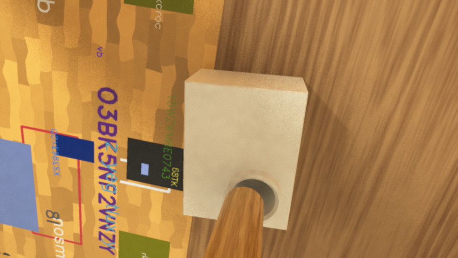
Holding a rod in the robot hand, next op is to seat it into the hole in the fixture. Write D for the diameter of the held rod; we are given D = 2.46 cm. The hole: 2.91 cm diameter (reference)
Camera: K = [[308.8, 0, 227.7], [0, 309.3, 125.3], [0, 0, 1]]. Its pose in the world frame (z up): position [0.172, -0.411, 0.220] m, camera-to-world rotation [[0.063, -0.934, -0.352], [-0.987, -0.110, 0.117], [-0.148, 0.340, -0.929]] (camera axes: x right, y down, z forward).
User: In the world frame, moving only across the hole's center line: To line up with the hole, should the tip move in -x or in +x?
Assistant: -x

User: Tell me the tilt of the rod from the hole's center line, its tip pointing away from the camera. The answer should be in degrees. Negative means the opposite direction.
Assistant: 8

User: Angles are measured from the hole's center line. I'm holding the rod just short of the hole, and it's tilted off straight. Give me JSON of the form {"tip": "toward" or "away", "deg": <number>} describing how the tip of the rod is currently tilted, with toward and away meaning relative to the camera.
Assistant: {"tip": "away", "deg": 8}

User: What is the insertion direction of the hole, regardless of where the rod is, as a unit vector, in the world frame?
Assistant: [0.00, 0.00, -1.00]

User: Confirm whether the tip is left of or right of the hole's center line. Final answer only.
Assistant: Left

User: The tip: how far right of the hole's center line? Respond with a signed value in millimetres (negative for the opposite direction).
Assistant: -5

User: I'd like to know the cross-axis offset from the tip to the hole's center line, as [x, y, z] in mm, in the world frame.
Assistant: [-3.1, -4.8, 0.0]

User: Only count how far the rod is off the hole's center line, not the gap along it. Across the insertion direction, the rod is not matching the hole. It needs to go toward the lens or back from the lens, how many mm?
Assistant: Back from the lens, 3 mm.

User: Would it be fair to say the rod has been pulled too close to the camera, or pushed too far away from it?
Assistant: pulled
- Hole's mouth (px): (252, 200)
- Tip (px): (243, 205)
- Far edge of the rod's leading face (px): (240, 224)
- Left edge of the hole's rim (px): (230, 196)
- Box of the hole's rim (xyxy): [230, 180, 275, 219]
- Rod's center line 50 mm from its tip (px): (233, 256)
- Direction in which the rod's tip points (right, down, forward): [0.14, -0.20, 0.97]
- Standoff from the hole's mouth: 12 mm
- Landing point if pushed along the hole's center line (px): (245, 195)
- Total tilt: 9 degrees
